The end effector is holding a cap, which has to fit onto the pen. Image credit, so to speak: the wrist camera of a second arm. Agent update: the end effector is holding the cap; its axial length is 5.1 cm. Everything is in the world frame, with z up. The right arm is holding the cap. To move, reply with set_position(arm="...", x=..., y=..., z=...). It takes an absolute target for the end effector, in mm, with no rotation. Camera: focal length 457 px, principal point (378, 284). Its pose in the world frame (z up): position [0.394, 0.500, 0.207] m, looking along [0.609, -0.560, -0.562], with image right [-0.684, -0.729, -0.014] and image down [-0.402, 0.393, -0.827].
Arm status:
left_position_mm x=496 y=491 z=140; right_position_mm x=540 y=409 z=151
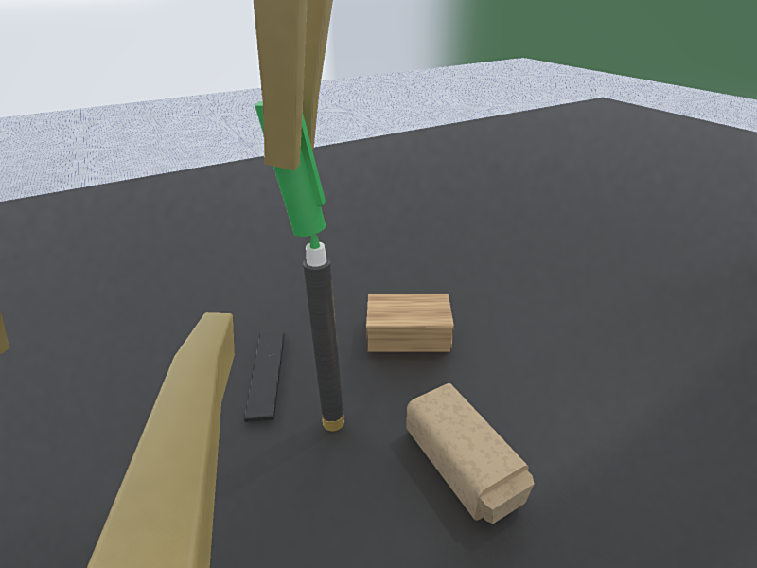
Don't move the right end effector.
set_position(arm="right", x=540, y=409, z=151)
